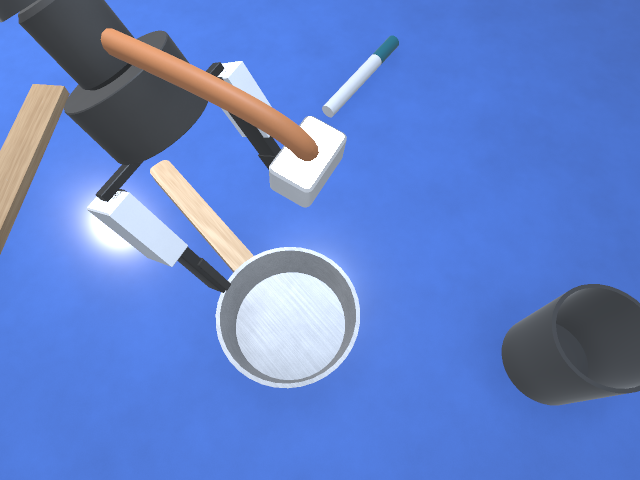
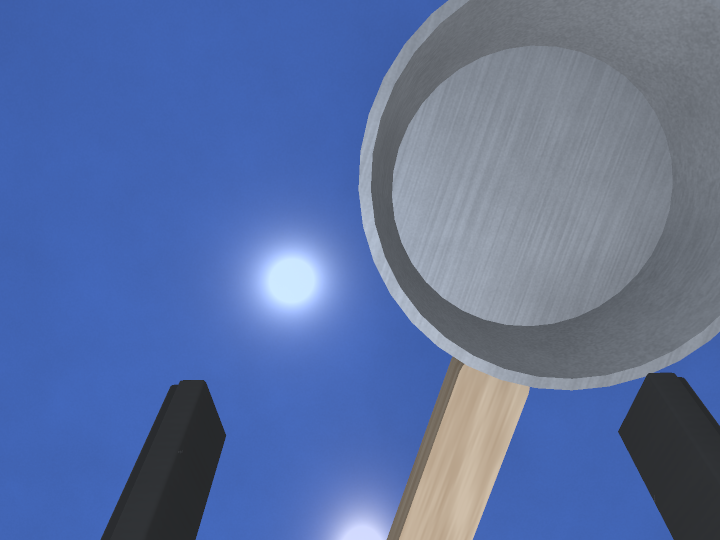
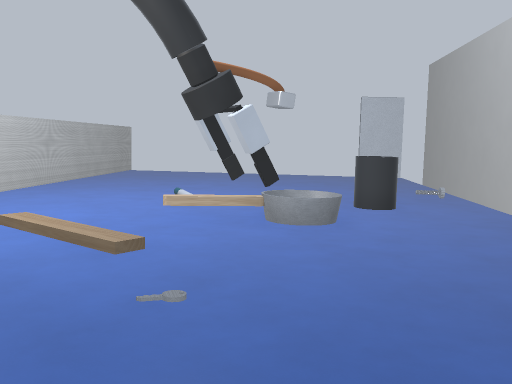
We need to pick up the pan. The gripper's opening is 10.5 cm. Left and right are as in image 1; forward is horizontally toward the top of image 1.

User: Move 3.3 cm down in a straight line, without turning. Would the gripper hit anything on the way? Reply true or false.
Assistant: true
